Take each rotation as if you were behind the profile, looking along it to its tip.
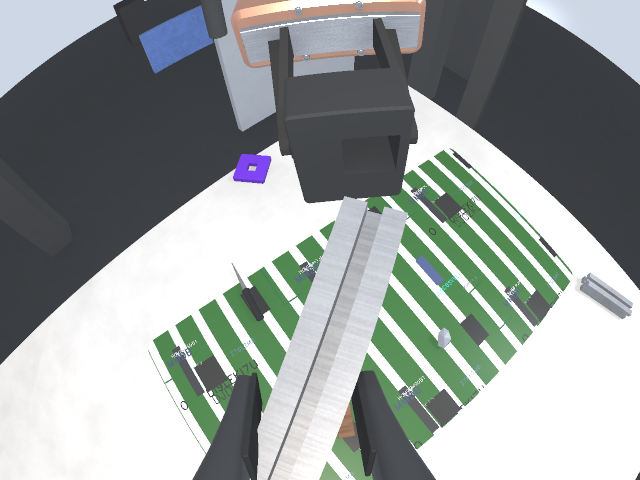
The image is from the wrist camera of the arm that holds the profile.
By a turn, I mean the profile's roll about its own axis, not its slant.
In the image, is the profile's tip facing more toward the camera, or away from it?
Away

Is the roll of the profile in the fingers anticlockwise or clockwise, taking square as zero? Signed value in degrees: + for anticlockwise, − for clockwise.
10

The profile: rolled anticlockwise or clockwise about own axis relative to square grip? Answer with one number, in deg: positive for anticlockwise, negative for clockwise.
10
